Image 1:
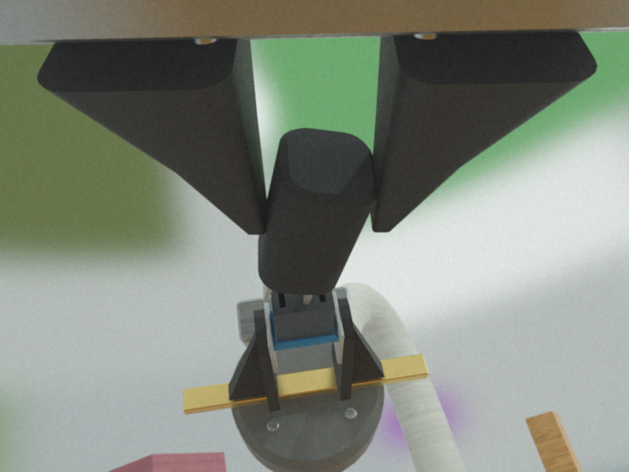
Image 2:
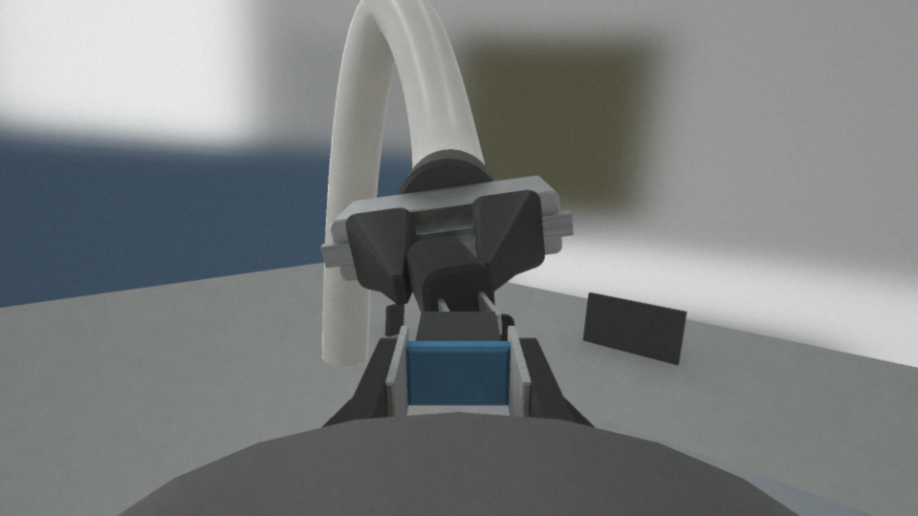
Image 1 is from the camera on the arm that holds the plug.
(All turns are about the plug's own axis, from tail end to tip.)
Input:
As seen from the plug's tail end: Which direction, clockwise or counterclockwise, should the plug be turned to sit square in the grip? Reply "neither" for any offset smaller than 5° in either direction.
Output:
neither
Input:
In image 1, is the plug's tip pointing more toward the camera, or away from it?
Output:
away
